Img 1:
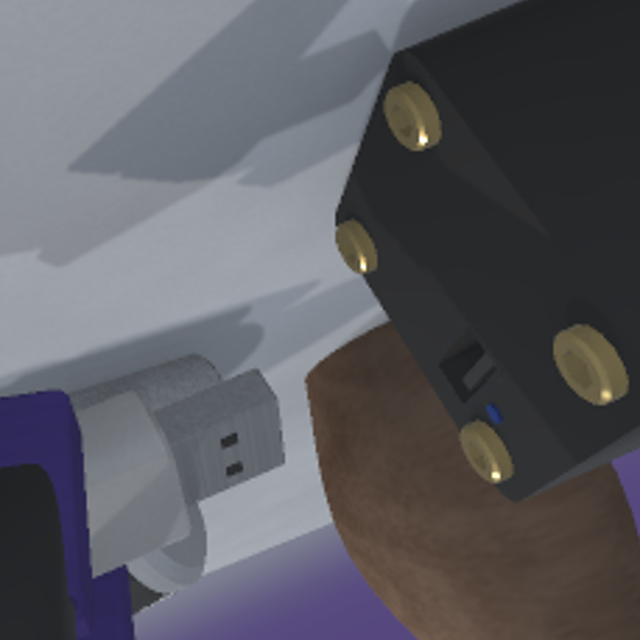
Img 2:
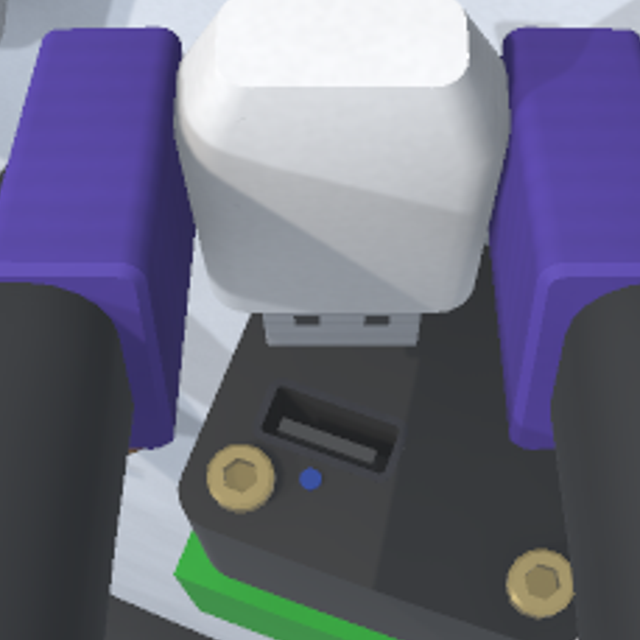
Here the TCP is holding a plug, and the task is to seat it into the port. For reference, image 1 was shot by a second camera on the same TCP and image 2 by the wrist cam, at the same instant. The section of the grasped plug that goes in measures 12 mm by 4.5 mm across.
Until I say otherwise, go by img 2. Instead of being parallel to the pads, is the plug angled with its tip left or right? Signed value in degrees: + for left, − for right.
0
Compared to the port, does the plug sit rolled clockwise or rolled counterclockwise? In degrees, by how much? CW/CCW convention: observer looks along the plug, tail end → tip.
20° counterclockwise
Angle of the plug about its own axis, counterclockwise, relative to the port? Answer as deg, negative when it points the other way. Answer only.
+20
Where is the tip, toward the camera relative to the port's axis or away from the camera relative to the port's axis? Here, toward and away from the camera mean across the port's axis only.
away
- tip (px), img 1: (272, 416)
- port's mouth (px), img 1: (466, 366)
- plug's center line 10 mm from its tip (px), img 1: (183, 454)
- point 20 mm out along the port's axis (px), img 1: (290, 443)
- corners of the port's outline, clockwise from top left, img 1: (468, 324), (498, 369), (464, 405), (437, 364)
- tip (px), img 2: (341, 320)
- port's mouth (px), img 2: (330, 429)
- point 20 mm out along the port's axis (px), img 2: (328, 357)
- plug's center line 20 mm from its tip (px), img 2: (341, 208)
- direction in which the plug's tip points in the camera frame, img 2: [0.00, 0.45, 0.90]
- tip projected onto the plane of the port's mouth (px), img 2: (341, 399)
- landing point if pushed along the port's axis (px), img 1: (448, 339)
